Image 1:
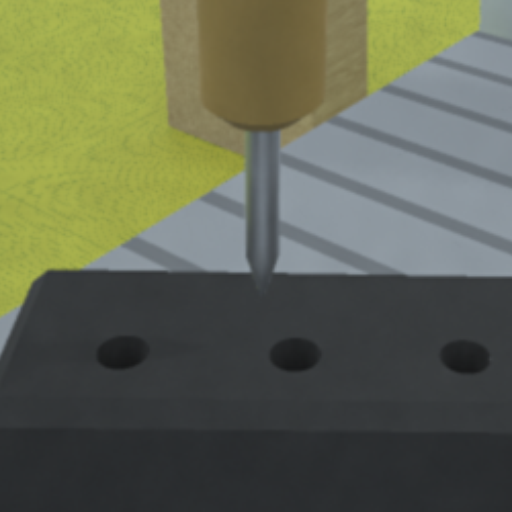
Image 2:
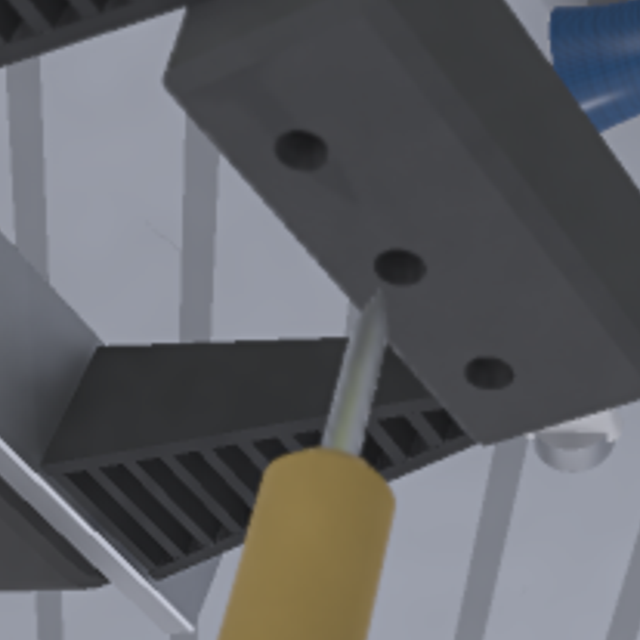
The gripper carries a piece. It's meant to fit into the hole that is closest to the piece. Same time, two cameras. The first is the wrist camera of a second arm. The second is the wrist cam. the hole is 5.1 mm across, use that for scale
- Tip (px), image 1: [262, 294]
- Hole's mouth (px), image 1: [295, 354]
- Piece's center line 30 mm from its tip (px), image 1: [262, 14]
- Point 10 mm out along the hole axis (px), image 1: [297, 266]
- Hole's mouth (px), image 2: [399, 267]
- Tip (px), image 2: [380, 290]
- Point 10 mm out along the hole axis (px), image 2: [386, 346]
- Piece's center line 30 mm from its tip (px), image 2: [309, 572]
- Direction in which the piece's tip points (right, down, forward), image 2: [0.19, -0.68, 0.71]
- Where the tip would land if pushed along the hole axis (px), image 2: [388, 242]
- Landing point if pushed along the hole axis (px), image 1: [261, 348]
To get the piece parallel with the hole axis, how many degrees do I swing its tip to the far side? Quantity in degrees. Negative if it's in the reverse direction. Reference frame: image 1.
-4.2
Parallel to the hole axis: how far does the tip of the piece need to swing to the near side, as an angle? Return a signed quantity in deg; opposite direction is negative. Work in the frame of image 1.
4.2
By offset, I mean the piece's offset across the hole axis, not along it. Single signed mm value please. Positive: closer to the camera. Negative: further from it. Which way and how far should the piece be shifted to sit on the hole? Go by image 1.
1.0
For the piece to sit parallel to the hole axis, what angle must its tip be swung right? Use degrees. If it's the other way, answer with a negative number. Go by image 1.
-0.3
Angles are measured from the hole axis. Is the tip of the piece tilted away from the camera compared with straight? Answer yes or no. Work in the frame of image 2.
no
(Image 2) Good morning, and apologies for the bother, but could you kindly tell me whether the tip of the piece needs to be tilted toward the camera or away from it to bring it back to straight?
Away
